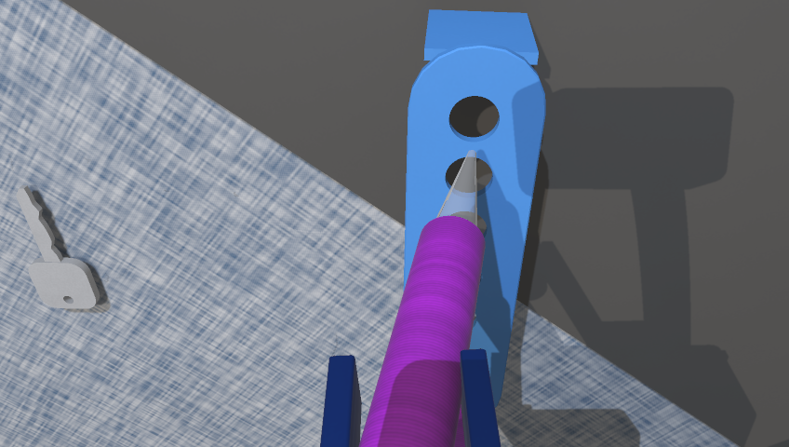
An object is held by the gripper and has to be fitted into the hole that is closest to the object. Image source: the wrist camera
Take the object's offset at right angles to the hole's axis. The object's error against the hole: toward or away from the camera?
Away

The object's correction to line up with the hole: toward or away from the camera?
Toward

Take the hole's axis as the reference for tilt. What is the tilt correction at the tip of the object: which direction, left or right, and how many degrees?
Left, 8°

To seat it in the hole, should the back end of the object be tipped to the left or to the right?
right

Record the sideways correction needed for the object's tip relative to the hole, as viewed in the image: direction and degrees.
Left, 8°

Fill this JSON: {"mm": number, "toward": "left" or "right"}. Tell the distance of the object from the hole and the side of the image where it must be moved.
{"mm": 0.9, "toward": "right"}

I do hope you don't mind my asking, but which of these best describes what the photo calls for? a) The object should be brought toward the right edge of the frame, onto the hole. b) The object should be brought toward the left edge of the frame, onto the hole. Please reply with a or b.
a
